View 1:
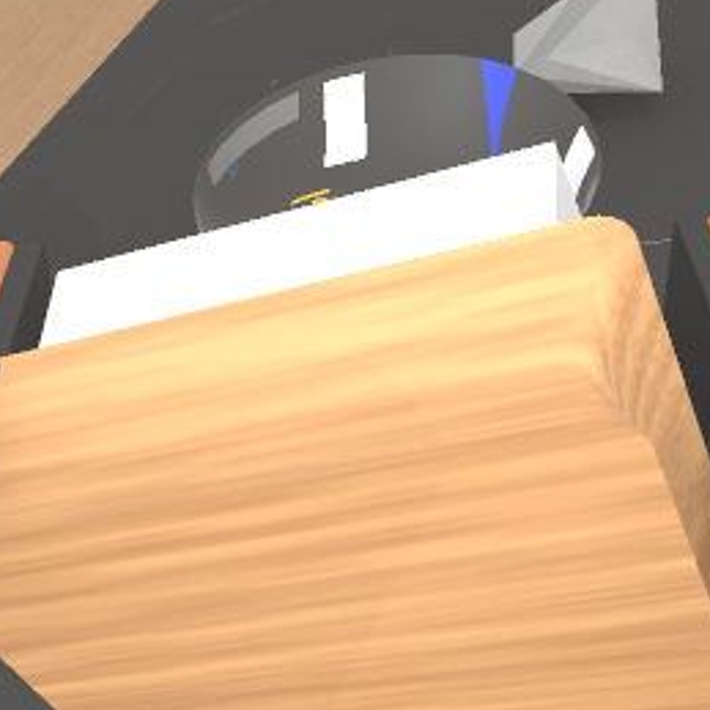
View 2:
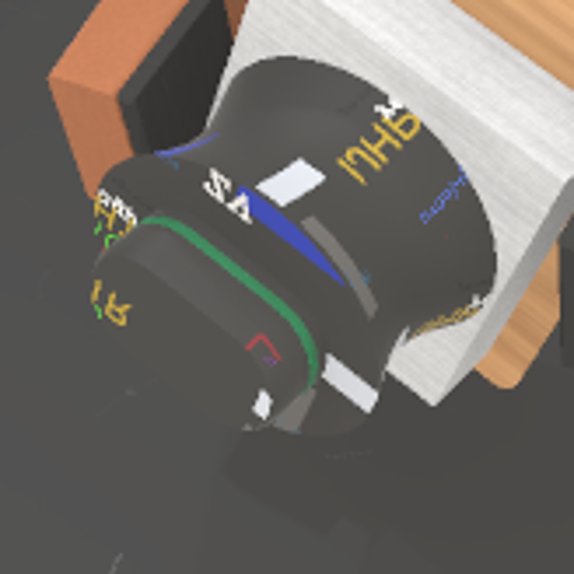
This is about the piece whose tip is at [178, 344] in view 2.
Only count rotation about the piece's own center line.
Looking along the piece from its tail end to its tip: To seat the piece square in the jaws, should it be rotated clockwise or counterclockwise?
Clockwise

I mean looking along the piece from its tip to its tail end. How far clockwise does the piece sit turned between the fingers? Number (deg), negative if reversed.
20

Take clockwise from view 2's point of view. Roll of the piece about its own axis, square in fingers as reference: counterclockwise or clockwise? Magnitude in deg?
Clockwise, 20 deg
